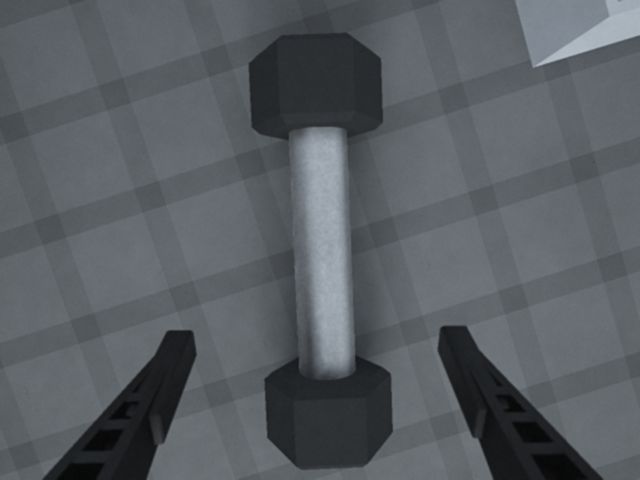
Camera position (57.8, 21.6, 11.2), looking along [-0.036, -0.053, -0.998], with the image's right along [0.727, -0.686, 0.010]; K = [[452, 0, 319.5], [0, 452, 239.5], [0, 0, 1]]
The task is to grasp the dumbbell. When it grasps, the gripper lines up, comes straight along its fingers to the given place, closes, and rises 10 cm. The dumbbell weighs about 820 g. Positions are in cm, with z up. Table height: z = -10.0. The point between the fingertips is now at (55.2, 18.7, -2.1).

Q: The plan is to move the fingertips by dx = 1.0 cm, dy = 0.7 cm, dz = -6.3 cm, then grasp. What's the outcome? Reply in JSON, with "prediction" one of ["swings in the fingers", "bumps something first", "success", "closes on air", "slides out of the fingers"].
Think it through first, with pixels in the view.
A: Open fingertips: (239, 274) and (405, 271)
Their height above the table: 1.5 cm
Way in: clear.
The fingers overlap it by 2.3 cm from their tips.
Width at the pads: 2.3 cm
Once gripped, the pads press on it head-on.
Weight: about 820 g
Center of mass: (322, 252)
The pads can hold that.
Answer: {"prediction": "success"}

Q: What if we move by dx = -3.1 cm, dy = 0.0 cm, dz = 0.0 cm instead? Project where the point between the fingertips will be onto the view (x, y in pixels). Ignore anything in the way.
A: (242, 410)
